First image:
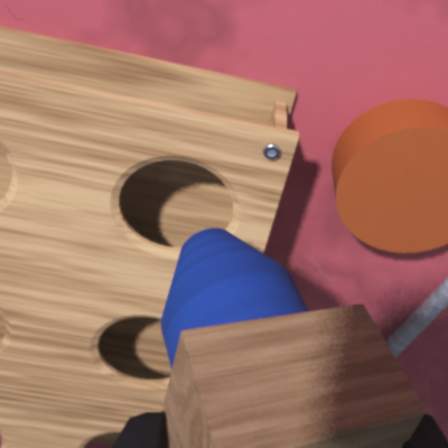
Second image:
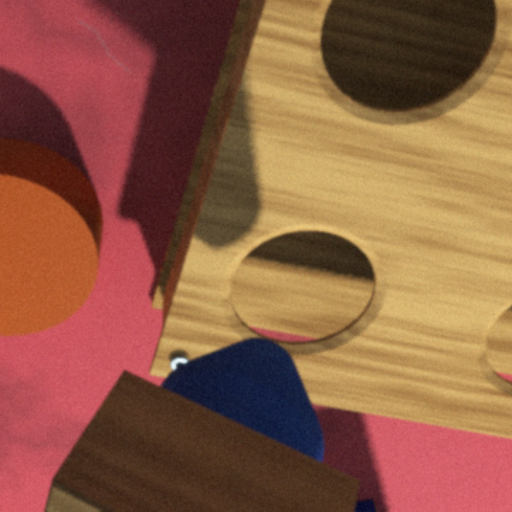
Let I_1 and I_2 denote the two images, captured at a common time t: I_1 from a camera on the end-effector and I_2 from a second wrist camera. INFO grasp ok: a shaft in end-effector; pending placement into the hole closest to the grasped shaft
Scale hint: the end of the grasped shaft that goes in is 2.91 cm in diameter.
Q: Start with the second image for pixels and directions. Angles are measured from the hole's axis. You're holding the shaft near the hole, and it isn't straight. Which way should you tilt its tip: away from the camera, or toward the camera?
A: toward

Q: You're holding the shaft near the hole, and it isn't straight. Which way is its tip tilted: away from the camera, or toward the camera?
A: away

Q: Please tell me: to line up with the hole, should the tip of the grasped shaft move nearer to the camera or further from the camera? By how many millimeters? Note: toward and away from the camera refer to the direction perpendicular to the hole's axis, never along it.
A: 1 mm nearer

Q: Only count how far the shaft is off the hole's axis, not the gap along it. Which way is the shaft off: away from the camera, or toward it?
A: away

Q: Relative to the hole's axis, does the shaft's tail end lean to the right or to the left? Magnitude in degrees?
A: 18.7 deg left

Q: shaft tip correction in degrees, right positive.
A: -18.7

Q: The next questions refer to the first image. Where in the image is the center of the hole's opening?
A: (175, 210)

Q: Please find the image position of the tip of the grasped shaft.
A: (207, 248)

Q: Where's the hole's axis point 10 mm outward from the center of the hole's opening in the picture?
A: (169, 235)

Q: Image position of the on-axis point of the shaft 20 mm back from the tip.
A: (233, 317)

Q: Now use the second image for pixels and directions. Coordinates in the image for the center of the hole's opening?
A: (303, 293)

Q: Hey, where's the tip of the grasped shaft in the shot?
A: (262, 366)

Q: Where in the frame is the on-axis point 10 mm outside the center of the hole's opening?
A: (311, 326)

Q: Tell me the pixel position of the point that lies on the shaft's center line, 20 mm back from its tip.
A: (232, 439)

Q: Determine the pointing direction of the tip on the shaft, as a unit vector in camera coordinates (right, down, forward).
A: [0.35, -0.38, 0.86]

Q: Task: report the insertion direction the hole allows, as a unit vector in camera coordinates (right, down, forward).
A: [0.00, -0.50, 0.87]

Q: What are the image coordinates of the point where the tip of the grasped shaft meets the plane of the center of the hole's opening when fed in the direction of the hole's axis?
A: (253, 304)

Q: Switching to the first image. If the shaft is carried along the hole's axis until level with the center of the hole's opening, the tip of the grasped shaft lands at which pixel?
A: (213, 200)

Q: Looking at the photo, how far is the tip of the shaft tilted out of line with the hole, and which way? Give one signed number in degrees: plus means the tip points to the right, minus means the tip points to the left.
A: -21.3°

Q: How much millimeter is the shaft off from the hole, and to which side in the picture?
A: 9 mm to the right

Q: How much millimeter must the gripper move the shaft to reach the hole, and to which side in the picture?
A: 9 mm to the left

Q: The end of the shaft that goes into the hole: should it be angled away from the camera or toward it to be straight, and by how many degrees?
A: Away from the camera, 1.6°

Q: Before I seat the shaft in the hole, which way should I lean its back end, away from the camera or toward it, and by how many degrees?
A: Toward the camera, by 1.6 degrees.
